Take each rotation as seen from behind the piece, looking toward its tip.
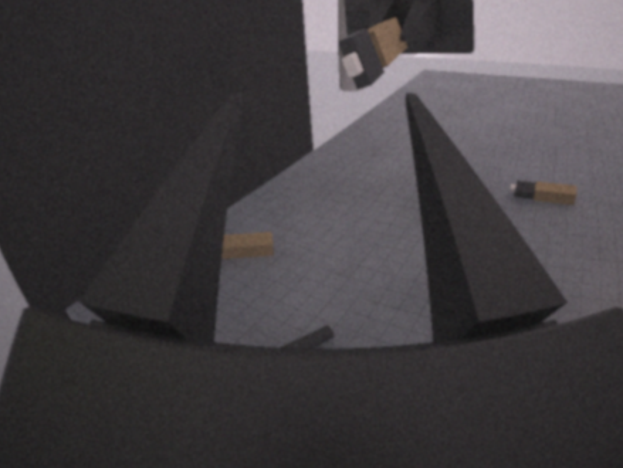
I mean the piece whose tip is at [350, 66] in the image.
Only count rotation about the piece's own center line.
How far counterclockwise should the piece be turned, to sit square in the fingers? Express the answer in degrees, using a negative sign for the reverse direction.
19
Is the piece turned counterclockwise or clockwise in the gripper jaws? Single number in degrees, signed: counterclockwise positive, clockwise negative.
-19
